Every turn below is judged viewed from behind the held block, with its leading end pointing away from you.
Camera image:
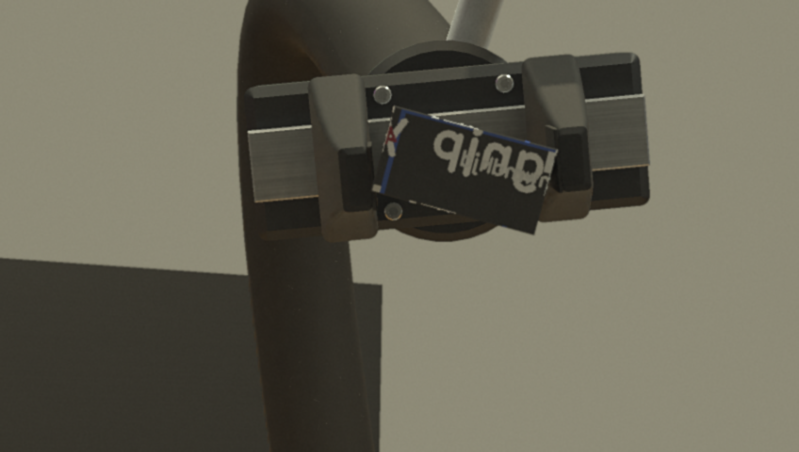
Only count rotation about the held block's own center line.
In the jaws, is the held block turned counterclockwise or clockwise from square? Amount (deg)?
20° counterclockwise
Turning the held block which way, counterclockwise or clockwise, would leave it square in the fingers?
clockwise
